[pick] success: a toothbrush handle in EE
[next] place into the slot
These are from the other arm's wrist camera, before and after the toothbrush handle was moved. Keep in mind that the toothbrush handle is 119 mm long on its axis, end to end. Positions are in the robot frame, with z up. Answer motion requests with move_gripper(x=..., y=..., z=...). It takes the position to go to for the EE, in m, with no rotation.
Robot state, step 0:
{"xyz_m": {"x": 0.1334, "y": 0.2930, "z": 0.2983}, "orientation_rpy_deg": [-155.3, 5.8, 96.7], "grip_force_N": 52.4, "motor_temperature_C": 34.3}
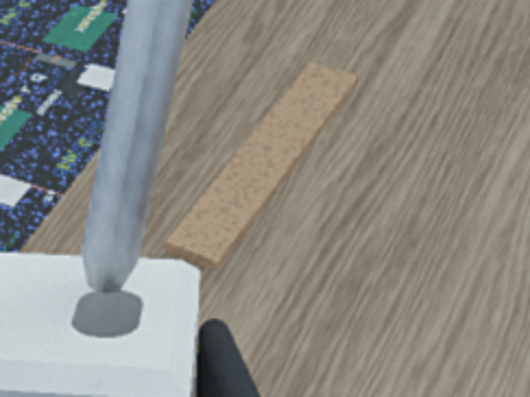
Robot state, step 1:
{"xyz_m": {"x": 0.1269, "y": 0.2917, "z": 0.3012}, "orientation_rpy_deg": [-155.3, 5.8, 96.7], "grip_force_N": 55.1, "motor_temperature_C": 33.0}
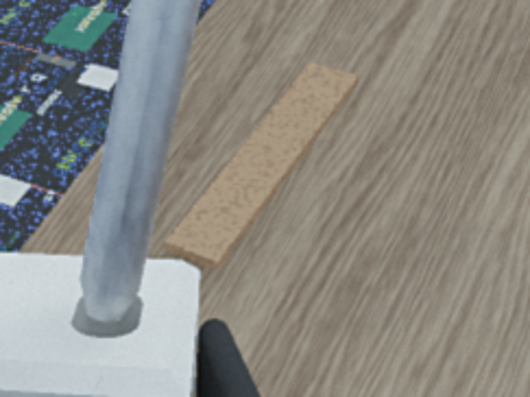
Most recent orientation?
[-155.3, 5.8, 96.7]
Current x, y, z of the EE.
{"x": 0.1269, "y": 0.2917, "z": 0.3012}
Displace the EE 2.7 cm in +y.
move_gripper(x=0.1269, y=0.3187, z=0.3012)
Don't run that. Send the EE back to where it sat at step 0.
move_gripper(x=0.1334, y=0.2930, z=0.2983)
